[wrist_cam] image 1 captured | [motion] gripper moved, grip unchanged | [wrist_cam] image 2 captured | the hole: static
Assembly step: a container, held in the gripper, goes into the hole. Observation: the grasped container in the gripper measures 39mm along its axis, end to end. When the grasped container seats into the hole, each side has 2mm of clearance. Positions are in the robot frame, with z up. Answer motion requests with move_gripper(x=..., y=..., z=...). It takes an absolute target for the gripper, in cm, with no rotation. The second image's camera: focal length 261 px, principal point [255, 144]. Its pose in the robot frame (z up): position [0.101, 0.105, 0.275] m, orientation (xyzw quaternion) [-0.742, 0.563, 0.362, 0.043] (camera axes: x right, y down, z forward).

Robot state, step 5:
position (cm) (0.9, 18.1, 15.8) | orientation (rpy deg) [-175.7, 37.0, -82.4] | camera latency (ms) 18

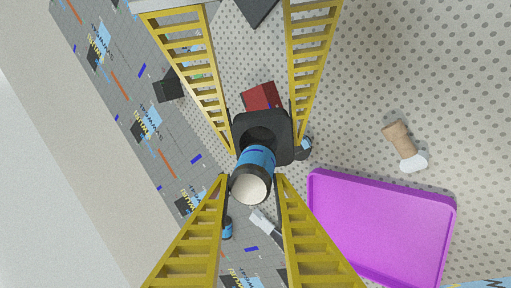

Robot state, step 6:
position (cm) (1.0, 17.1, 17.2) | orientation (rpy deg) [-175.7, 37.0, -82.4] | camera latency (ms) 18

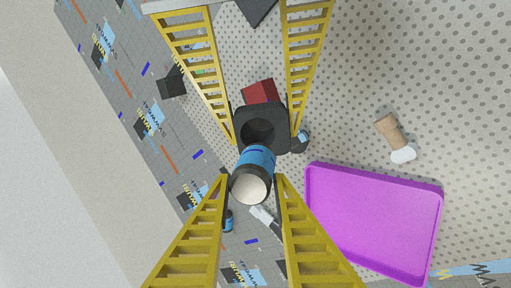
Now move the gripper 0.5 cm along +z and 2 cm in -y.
move_gripper(x=1.0, y=15.1, z=17.7)
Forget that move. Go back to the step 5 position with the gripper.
move_gripper(x=0.9, y=18.1, z=15.8)
